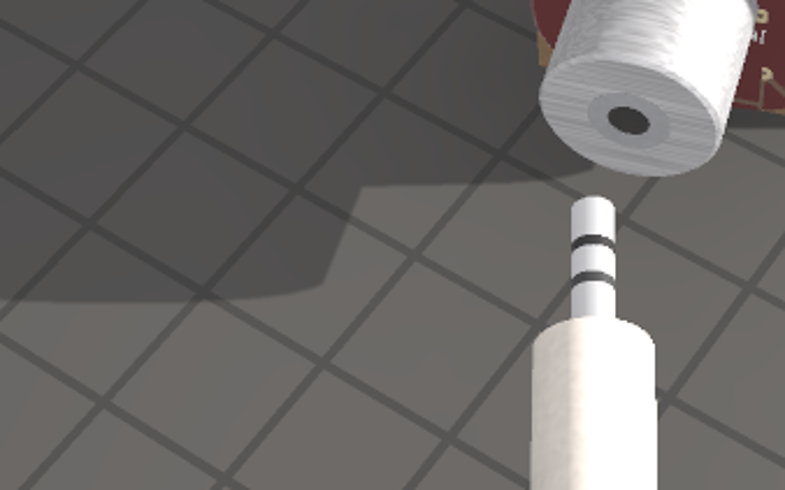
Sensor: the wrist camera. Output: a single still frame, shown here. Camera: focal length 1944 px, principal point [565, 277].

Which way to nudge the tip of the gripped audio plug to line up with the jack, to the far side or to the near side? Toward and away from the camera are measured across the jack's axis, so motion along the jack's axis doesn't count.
far side

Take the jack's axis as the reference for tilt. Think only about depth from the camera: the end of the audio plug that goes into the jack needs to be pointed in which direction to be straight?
Toward the camera

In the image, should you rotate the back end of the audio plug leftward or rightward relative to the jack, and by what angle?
Leftward, 15°

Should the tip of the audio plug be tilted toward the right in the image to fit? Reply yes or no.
yes

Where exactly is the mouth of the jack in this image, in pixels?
[628, 120]

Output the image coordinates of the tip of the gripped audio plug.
[592, 204]

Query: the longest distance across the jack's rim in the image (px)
44

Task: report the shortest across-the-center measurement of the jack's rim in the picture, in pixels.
26

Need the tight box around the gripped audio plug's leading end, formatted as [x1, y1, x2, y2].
[577, 195, 607, 213]

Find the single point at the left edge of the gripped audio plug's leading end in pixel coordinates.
[578, 203]

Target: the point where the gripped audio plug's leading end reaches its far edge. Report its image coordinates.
[590, 213]

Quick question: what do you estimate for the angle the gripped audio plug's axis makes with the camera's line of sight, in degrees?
53

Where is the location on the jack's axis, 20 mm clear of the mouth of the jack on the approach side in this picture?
[568, 308]

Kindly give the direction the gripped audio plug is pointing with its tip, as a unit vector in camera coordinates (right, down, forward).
[0.00, -0.82, 0.57]

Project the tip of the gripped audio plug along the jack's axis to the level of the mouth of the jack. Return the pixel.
[631, 85]
